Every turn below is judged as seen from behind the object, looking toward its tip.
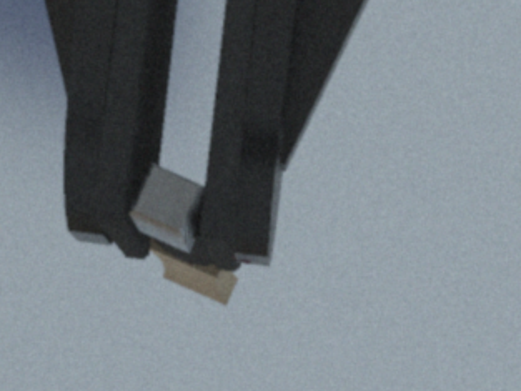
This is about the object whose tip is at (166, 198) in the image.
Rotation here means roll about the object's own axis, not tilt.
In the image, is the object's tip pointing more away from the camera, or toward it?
toward
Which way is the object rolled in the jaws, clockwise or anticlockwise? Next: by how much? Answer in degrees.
anticlockwise, 17°
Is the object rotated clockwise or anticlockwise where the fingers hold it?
anticlockwise
